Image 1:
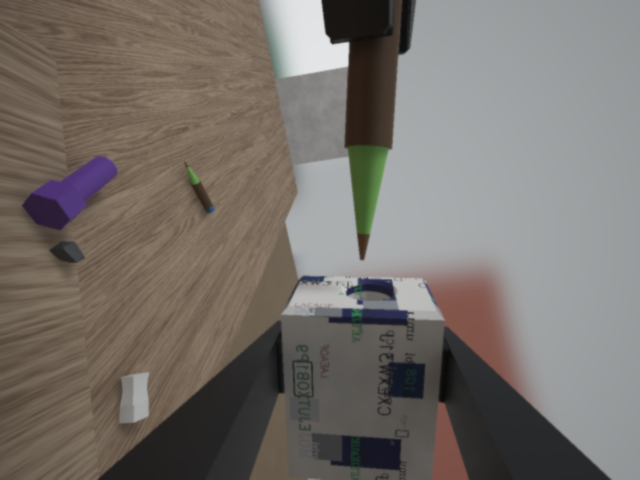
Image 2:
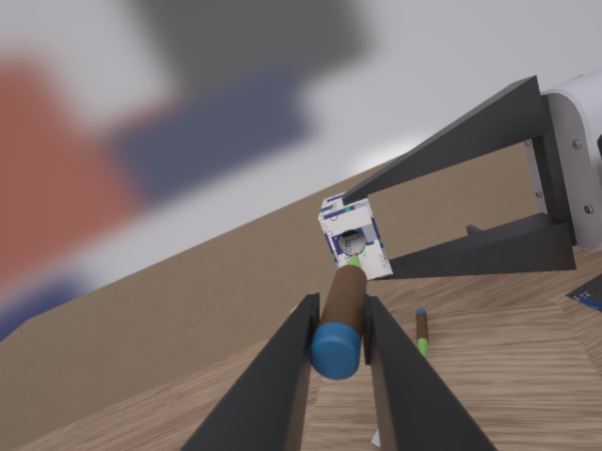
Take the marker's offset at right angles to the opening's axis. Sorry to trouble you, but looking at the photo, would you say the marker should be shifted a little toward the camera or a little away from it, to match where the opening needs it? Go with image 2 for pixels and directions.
toward

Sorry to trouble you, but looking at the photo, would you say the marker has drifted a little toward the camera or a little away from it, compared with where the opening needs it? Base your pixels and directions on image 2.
away

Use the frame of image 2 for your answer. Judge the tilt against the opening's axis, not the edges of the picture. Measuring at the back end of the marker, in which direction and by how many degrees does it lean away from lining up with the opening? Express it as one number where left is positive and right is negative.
+6.3°

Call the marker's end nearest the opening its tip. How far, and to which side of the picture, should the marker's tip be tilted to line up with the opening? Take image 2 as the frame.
6.3° to the left

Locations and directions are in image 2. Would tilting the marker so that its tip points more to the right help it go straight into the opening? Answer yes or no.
no

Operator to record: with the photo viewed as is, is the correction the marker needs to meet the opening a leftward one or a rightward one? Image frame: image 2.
Leftward
